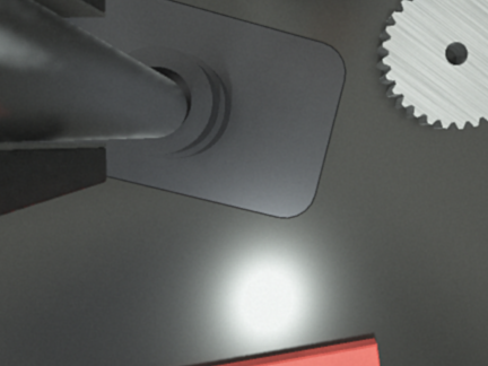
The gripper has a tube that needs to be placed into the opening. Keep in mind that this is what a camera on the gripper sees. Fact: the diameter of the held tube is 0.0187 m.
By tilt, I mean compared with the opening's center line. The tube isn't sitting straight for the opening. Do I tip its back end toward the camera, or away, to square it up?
Away
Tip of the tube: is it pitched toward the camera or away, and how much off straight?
Away, 3.1°
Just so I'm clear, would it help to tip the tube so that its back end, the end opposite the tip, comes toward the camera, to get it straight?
No
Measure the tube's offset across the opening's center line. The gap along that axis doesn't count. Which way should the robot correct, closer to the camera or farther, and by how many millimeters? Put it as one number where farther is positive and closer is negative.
+0.8 mm
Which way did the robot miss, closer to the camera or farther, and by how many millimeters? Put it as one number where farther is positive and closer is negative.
-0.8 mm
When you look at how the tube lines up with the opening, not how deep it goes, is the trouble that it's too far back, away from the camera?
No
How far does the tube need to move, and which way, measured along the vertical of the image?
2.0 mm toward the top
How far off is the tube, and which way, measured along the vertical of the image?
2.0 mm toward the bottom
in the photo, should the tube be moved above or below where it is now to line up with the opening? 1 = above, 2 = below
1
